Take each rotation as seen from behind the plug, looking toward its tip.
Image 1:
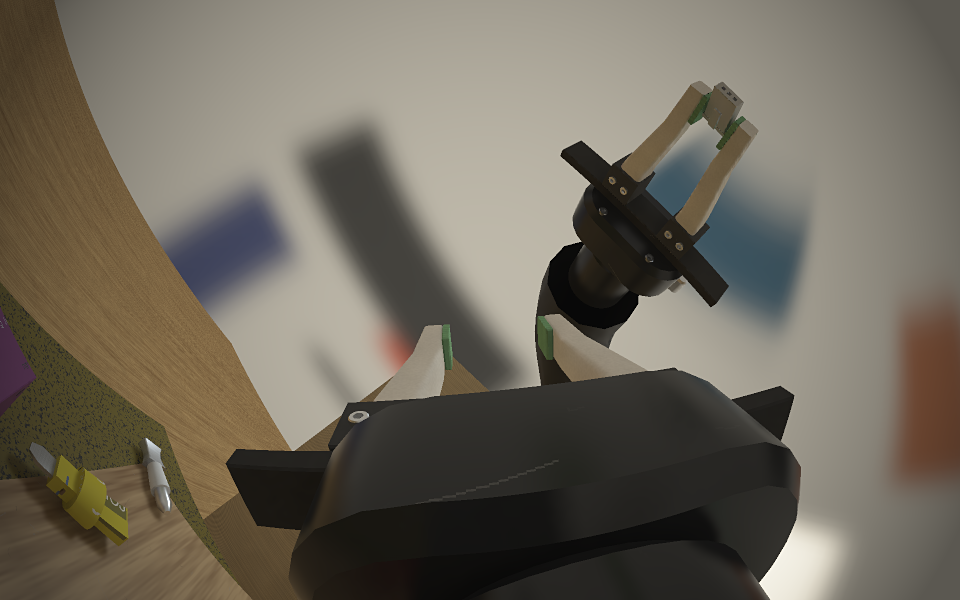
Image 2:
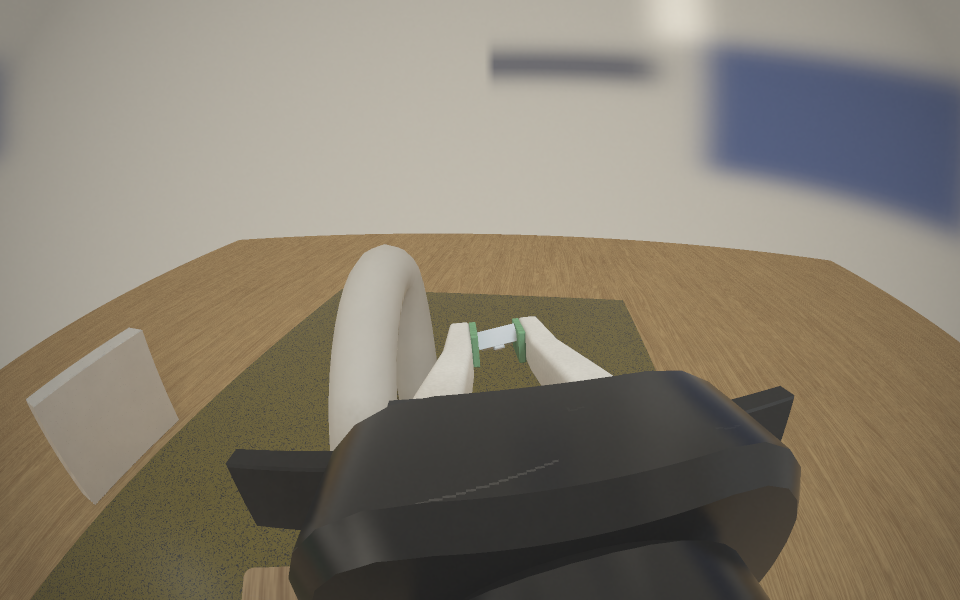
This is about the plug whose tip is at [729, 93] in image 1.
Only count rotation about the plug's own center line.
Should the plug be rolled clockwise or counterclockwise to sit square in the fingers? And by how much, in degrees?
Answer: clockwise, 9°

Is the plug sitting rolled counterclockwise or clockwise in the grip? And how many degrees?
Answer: counterclockwise, 9°

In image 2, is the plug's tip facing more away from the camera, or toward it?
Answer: away
